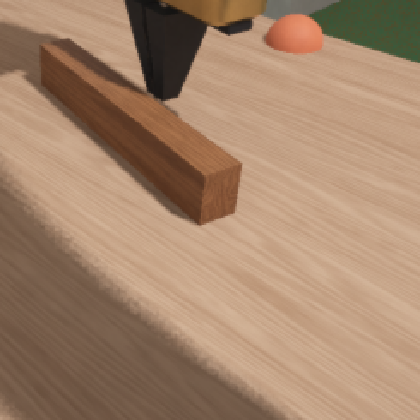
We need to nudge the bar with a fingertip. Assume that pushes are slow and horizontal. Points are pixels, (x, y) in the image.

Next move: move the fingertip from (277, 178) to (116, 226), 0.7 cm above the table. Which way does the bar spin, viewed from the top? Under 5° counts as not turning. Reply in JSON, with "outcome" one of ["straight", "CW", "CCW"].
{"outcome": "CW"}
